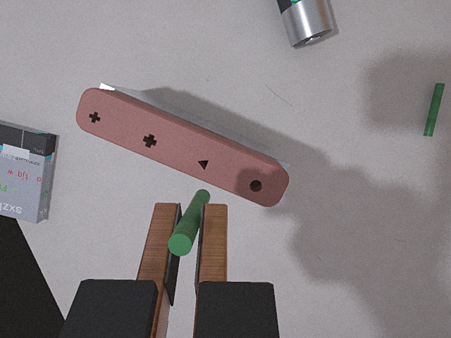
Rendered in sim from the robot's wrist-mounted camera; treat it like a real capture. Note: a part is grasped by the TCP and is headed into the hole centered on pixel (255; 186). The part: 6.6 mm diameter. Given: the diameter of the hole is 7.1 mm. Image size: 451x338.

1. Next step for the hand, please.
Tilt the part's back end 2 deg right, pivoting on its leading end. Move the part 0.0261 m right and 0.0064 m down in the image. Then push it straight in.
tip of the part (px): (202, 196)
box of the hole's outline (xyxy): [249, 180, 262, 192]
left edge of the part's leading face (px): (194, 196)
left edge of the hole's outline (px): (249, 186)
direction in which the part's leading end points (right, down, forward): [0.06, -0.21, 0.98]
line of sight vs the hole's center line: 16 deg
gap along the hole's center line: 0.0401 m
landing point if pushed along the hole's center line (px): (209, 174)
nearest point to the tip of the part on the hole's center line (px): (263, 211)
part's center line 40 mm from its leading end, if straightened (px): (188, 239)
